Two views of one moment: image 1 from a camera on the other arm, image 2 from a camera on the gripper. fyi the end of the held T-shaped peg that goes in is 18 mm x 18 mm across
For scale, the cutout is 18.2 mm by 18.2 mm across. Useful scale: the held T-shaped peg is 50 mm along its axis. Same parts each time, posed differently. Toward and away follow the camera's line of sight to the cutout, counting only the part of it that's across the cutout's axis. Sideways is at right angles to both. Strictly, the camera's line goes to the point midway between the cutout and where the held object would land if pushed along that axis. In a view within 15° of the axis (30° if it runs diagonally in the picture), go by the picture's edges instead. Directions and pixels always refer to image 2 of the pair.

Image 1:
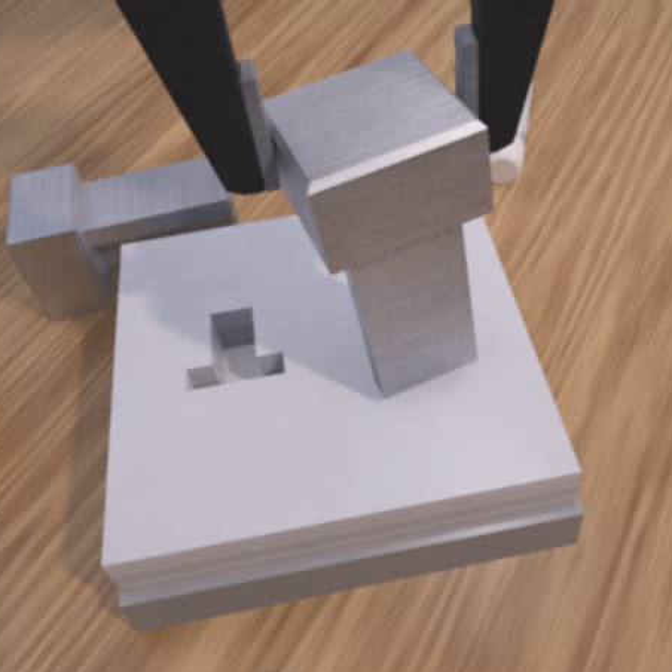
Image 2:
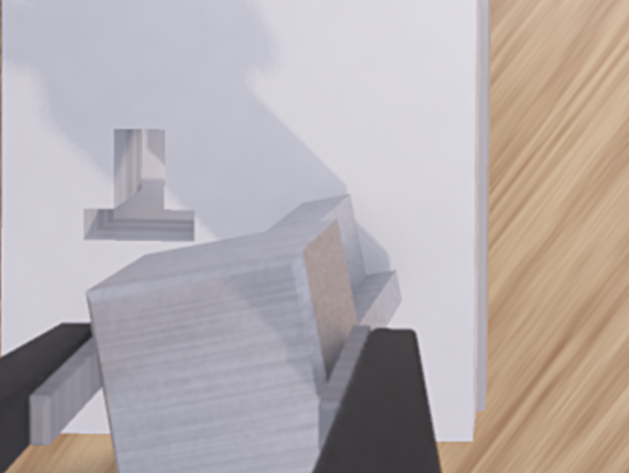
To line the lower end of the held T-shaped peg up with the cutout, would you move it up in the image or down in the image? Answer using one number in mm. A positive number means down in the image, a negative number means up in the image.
-10

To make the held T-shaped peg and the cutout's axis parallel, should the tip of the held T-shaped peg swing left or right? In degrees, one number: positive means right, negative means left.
-4.3

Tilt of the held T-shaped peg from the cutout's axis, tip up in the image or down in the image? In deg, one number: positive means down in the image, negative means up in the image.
3.2
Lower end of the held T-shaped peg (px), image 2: (338, 252)
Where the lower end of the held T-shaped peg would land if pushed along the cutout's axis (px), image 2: (339, 250)

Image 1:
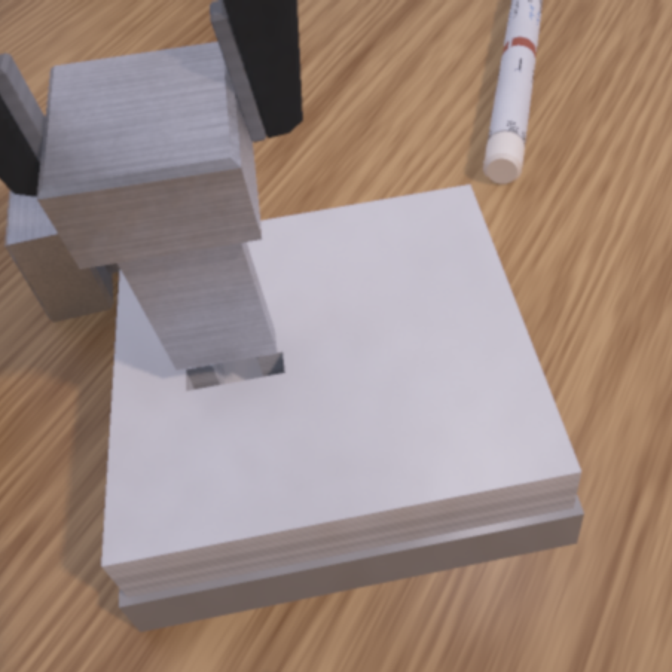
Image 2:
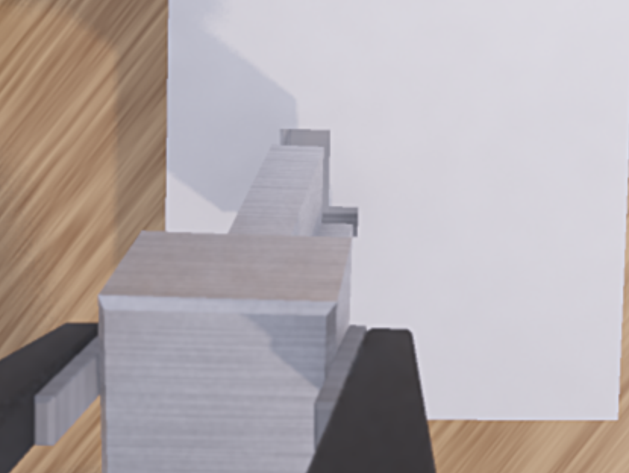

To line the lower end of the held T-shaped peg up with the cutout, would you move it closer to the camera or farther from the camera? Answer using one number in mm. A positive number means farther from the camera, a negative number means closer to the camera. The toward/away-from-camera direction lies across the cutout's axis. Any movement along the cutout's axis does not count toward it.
0

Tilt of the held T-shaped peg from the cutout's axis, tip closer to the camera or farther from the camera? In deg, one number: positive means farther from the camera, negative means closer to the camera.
-6.7
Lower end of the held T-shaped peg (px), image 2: (297, 195)
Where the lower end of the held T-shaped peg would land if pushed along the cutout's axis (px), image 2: (304, 183)

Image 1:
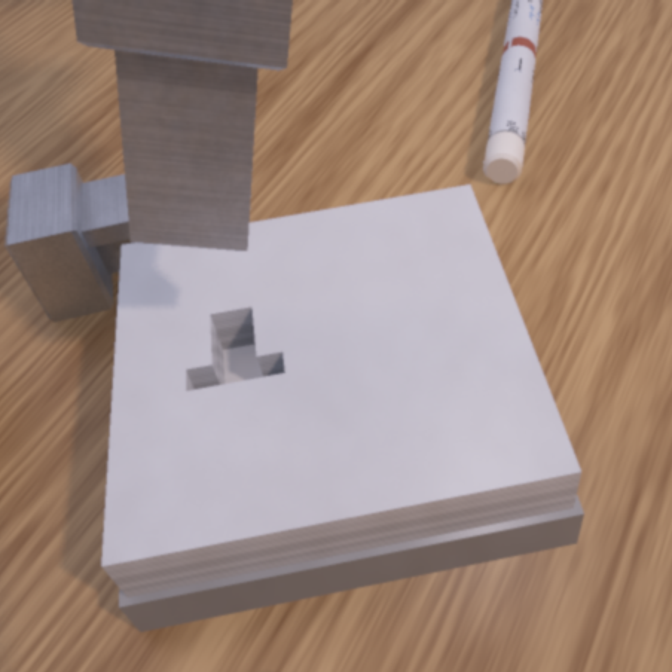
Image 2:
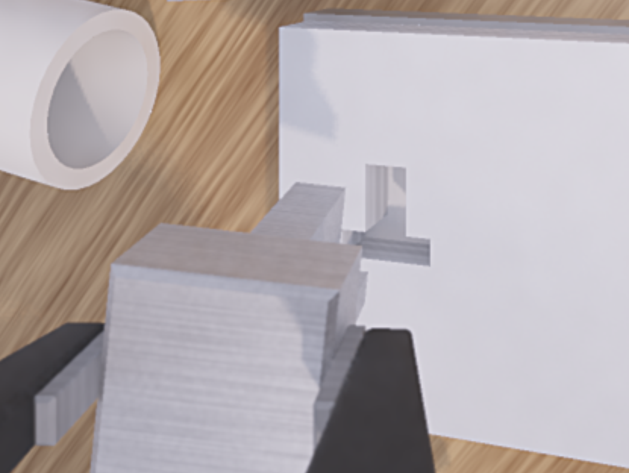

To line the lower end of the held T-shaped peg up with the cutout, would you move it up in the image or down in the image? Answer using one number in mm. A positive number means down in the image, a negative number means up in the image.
5

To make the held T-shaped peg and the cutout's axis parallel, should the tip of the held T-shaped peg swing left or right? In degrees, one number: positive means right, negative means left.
14.7
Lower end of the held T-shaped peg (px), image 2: (316, 238)
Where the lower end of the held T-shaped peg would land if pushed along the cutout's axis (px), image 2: (386, 188)

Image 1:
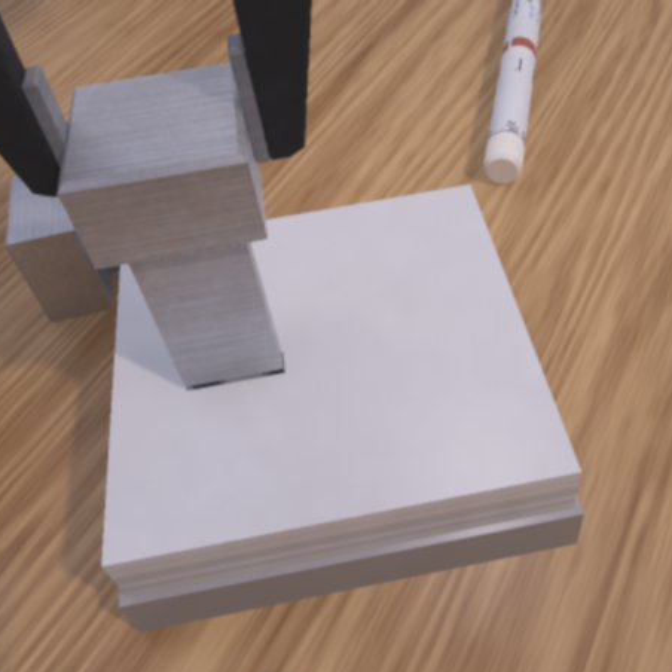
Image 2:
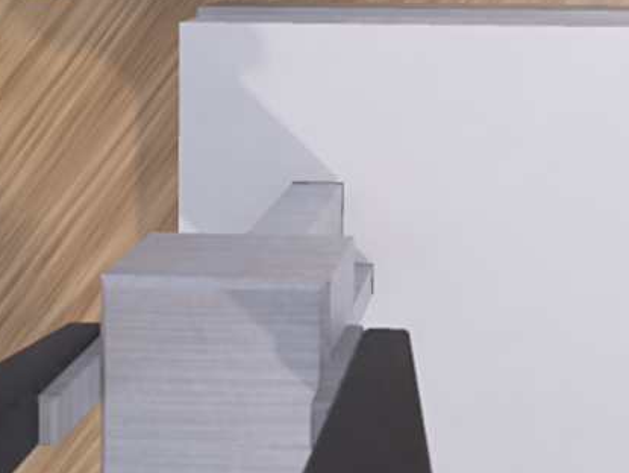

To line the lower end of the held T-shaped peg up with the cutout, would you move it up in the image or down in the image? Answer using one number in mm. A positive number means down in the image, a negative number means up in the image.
0

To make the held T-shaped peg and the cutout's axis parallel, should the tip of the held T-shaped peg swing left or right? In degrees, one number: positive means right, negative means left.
0.0

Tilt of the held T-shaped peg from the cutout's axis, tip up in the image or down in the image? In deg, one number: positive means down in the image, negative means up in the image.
0.0
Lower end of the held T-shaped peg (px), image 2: (317, 238)
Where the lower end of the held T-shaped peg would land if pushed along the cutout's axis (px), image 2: (317, 237)

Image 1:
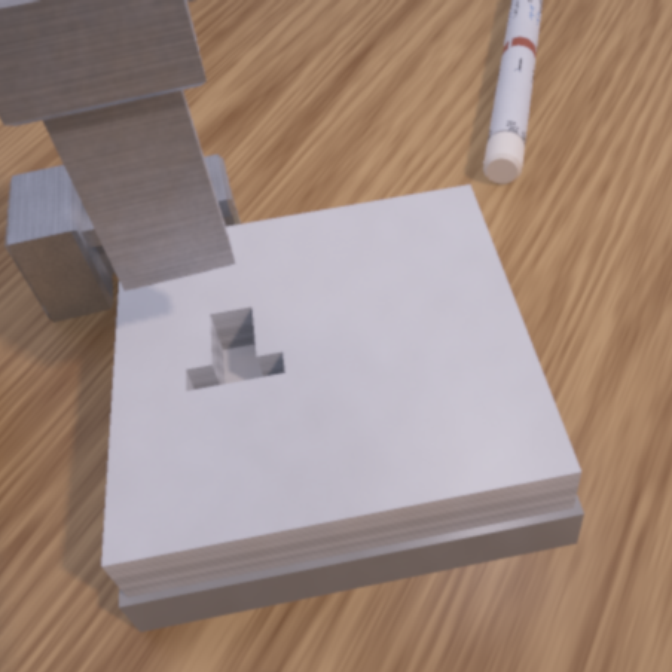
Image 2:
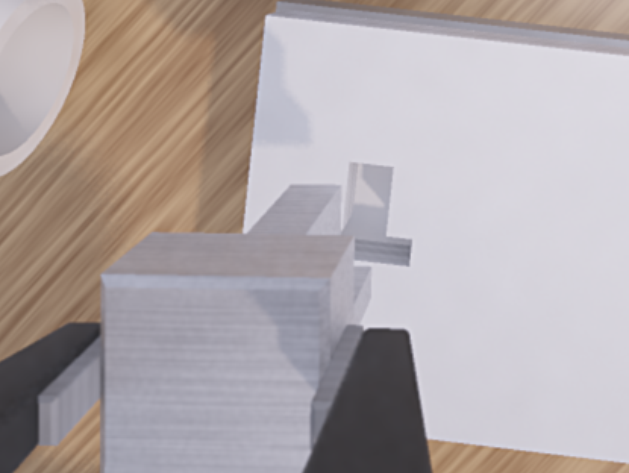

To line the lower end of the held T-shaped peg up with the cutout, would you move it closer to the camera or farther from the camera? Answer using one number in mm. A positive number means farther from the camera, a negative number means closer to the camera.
1

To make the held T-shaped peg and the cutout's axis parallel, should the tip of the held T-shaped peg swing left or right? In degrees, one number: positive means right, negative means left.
0.0

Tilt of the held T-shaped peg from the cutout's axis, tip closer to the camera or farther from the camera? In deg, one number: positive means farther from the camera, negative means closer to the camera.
0.0
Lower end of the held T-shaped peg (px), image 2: (317, 238)
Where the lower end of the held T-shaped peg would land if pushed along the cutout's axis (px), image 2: (346, 194)

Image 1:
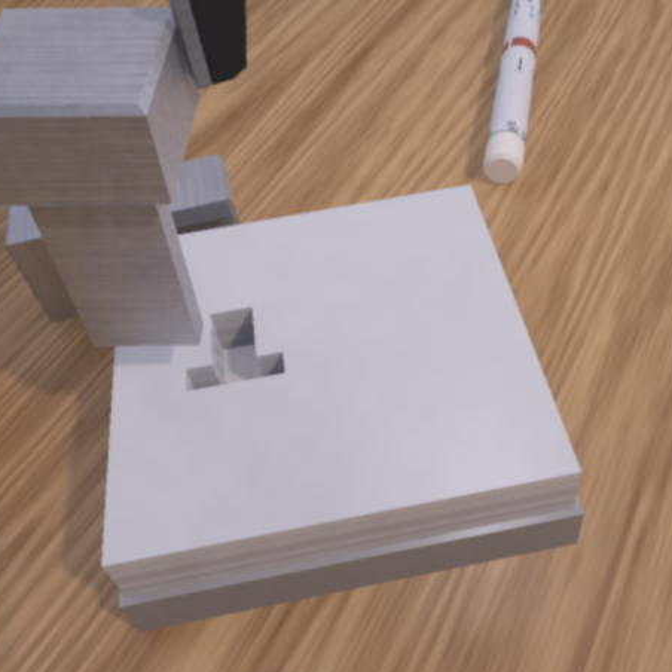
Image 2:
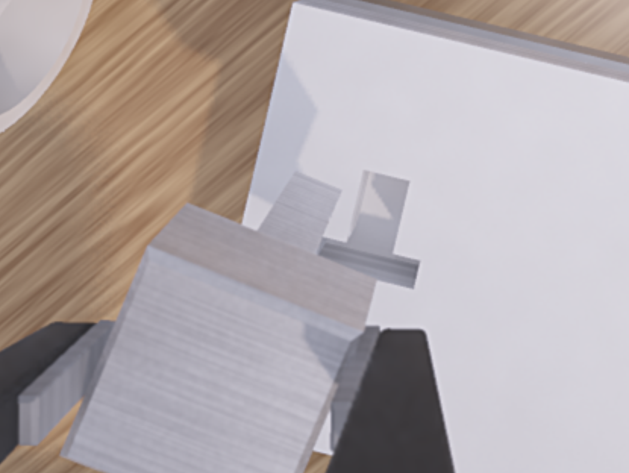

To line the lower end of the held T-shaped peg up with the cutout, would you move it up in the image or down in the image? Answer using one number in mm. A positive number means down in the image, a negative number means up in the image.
3

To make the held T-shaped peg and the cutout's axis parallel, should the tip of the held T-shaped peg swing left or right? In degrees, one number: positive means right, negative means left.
3.2

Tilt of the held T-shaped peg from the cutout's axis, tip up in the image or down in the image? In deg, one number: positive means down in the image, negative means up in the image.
-1.9
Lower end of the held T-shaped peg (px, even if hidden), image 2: (298, 229)
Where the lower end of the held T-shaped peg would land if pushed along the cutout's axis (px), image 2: (315, 206)
